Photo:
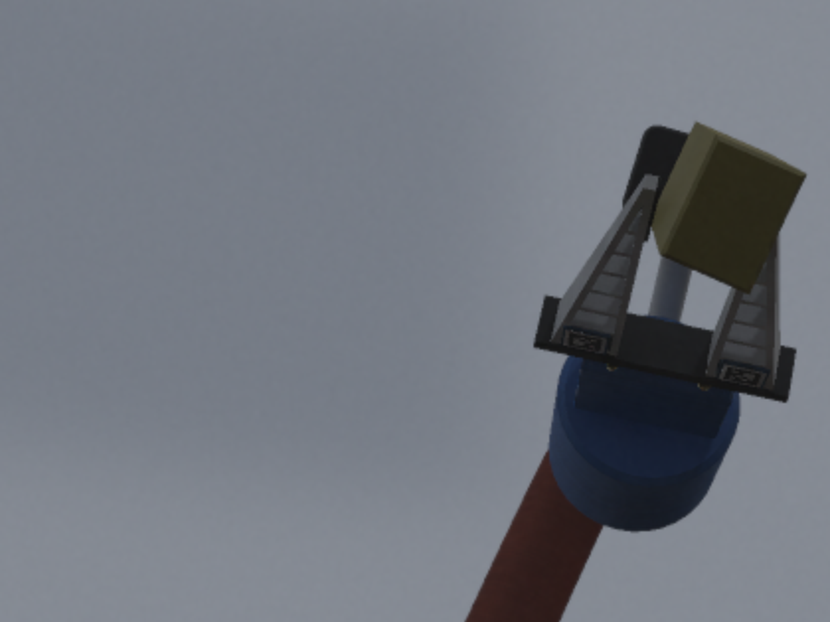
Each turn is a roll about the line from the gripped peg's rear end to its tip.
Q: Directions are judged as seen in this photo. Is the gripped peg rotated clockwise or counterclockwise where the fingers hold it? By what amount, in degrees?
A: 13° clockwise
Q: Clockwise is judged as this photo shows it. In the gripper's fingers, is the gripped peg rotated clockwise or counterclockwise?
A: clockwise
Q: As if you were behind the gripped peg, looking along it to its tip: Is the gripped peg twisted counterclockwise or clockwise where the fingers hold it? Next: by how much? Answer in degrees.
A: 13° counterclockwise
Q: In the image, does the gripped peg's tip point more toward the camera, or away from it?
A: toward
